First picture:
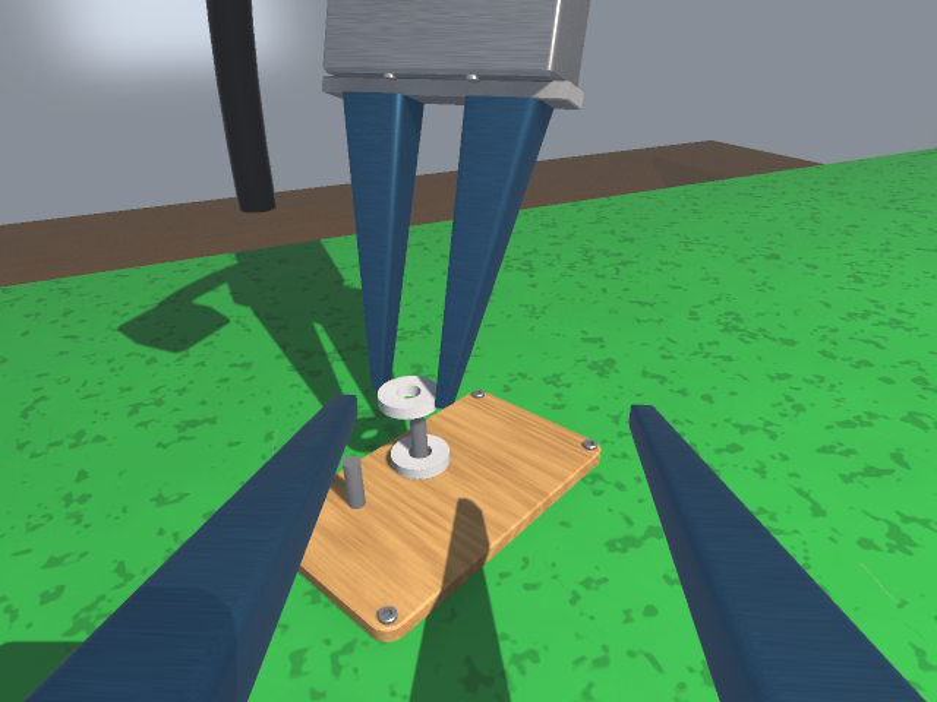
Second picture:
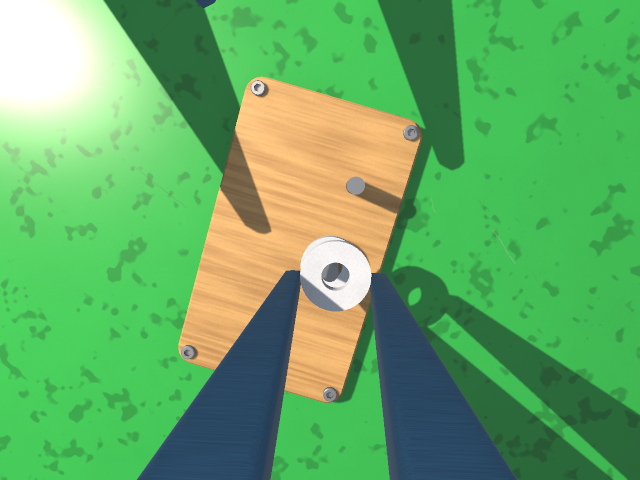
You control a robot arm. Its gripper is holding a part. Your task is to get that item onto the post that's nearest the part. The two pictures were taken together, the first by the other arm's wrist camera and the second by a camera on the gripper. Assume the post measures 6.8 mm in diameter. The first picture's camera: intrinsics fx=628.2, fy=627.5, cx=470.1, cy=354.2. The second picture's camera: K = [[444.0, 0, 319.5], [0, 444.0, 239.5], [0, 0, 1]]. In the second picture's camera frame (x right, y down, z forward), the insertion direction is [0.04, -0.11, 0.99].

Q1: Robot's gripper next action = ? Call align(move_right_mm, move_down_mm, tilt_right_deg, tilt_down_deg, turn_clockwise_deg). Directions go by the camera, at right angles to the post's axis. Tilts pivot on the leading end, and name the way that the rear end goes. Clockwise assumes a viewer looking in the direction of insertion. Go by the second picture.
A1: align(-2.3, 1.6, 0, 0, 0)
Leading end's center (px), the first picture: (409, 402)
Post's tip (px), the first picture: (417, 421)
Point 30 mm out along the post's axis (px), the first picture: (413, 358)
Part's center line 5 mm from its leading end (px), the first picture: (408, 392)
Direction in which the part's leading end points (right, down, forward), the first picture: [0.02, 0.88, 0.48]
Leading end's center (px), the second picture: (335, 273)
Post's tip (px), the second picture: (329, 273)
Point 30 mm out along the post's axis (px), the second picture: (328, 290)
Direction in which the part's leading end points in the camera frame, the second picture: [0.04, -0.11, 0.99]
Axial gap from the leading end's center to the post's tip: 9.8 mm
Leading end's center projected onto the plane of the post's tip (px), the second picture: (335, 269)
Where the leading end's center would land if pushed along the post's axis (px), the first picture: (411, 422)
